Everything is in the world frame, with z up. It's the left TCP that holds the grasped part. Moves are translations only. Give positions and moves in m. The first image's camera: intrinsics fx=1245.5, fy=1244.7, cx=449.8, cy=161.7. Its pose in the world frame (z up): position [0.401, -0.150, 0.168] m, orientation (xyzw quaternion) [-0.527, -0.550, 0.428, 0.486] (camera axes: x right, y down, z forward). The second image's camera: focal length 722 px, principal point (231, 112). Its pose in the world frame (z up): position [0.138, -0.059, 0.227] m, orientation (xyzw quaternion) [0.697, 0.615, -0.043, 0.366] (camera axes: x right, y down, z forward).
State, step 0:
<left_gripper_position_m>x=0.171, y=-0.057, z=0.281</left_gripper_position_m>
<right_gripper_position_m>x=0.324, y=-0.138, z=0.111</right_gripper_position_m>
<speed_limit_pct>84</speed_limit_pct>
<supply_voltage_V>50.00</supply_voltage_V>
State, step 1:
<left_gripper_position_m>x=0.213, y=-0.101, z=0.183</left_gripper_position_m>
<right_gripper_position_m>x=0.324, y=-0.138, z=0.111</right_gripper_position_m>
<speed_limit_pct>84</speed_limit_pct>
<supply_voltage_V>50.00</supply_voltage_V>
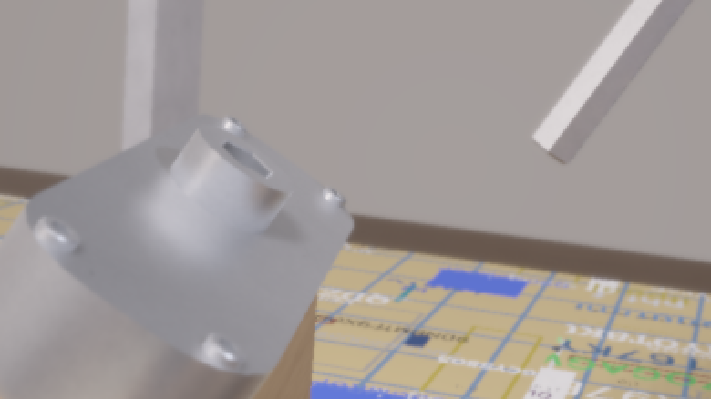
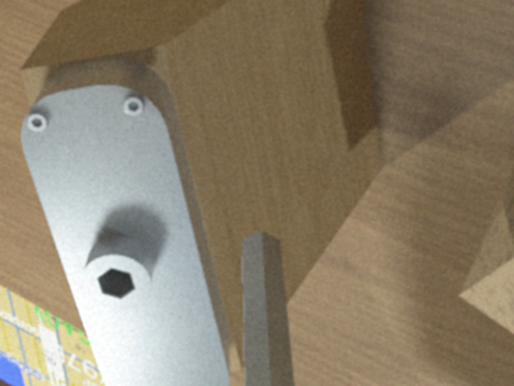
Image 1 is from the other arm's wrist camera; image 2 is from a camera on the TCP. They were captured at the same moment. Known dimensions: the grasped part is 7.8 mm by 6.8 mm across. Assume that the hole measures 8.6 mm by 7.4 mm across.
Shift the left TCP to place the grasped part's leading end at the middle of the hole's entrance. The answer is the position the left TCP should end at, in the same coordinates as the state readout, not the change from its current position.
x=0.231, y=-0.145, z=0.182
